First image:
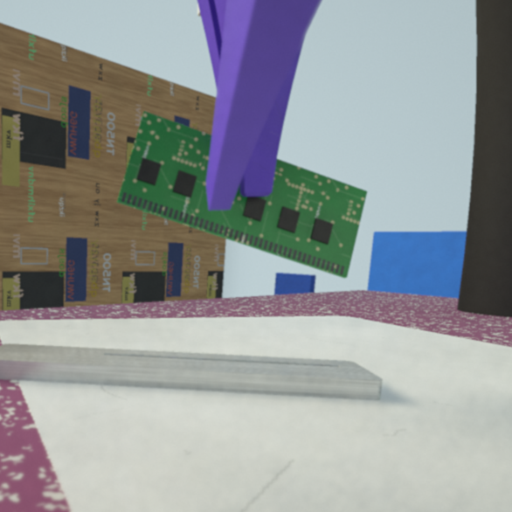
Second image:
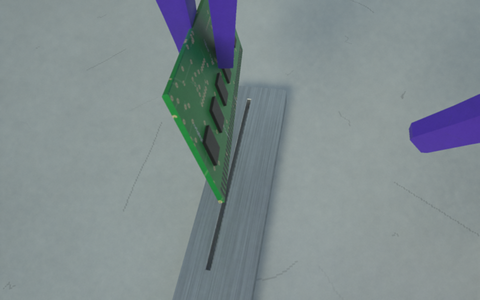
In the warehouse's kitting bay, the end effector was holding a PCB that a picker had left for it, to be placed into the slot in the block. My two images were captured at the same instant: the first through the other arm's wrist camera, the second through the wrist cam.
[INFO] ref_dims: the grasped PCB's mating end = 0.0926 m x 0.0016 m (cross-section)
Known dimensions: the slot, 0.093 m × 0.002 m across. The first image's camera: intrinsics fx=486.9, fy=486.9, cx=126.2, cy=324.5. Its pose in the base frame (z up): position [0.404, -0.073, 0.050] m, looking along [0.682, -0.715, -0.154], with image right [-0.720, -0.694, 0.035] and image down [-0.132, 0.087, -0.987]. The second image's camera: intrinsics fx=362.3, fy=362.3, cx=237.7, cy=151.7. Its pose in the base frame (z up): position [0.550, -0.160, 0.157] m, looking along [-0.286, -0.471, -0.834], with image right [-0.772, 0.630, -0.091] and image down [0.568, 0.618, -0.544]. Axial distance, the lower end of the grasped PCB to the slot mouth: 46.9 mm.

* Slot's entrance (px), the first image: [219, 359]
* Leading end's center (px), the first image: [234, 241]
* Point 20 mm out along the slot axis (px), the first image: [223, 310]
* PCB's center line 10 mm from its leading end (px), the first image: [241, 216]
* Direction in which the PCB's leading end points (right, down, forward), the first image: [-0.27, 0.96, -0.11]
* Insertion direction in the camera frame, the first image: [-0.03, 0.99, 0.15]
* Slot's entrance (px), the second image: [231, 172]
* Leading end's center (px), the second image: [234, 107]
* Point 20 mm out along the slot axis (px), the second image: [226, 149]
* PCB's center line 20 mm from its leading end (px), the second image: [215, 59]
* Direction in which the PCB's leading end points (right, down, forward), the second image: [0.31, 0.72, 0.61]
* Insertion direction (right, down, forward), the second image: [0.09, 0.54, 0.83]
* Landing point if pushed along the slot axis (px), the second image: [244, 170]
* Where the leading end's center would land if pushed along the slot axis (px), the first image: [226, 363]

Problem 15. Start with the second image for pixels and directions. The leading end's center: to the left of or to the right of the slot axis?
Right

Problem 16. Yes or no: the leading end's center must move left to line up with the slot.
Yes

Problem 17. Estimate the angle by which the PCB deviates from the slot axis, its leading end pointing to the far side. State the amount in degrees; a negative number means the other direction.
-18

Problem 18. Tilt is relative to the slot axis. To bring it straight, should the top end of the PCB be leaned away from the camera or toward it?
Lean it 18 degrees toward the camera.

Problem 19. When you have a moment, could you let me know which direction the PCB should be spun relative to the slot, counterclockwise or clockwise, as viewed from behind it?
Clockwise

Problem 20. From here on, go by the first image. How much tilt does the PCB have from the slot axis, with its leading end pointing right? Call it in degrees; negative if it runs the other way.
-11

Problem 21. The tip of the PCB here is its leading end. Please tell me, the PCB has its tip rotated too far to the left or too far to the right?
Too far to the left.

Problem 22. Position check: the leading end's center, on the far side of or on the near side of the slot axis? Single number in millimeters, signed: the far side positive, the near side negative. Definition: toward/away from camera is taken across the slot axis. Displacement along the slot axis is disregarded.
-5.6

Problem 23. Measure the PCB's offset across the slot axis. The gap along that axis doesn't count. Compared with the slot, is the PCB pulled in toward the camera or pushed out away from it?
Pulled in
